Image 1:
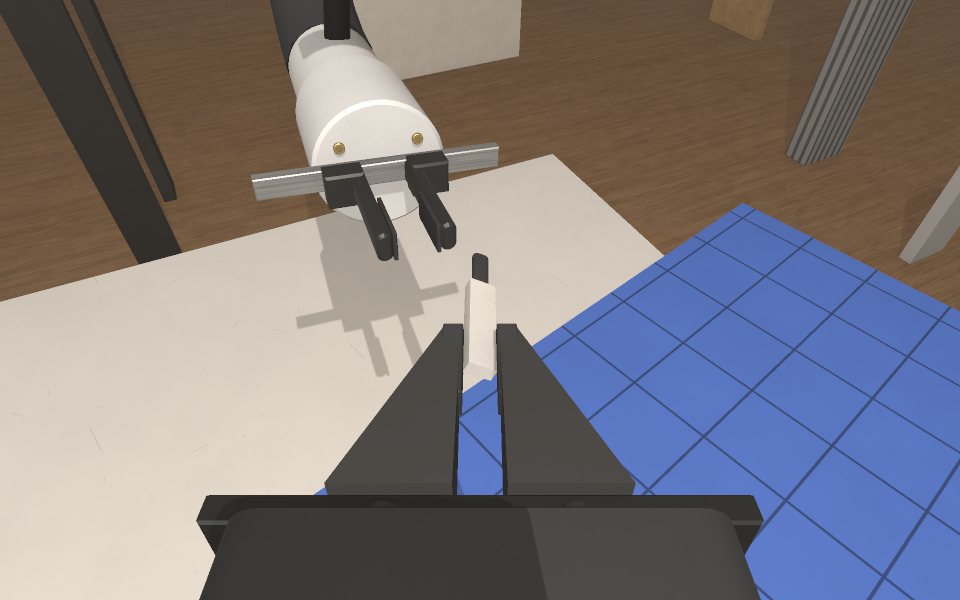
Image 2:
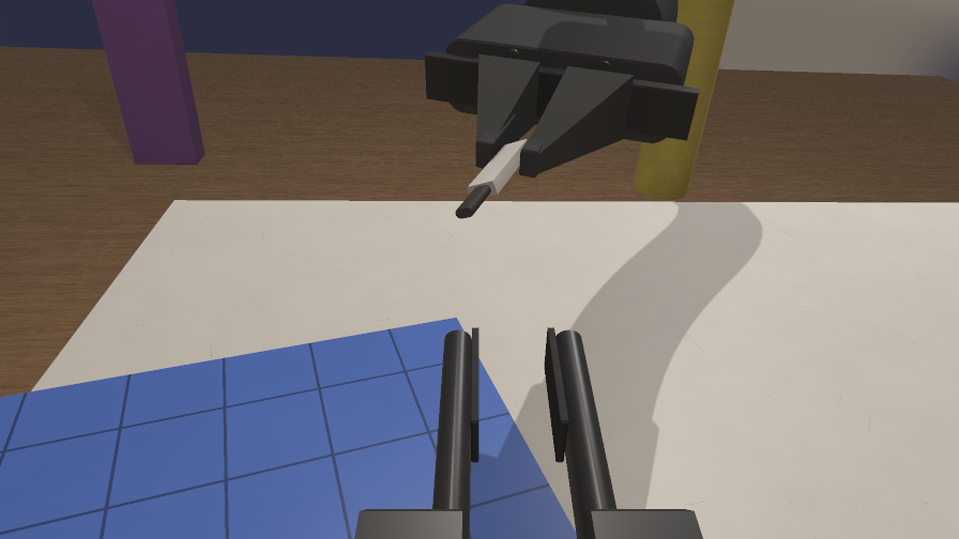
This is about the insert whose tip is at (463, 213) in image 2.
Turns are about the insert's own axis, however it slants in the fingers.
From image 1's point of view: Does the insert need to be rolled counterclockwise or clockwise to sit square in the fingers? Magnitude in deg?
counterclockwise, 25 degrees
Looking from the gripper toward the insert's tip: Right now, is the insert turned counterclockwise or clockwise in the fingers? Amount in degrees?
clockwise, 25 degrees
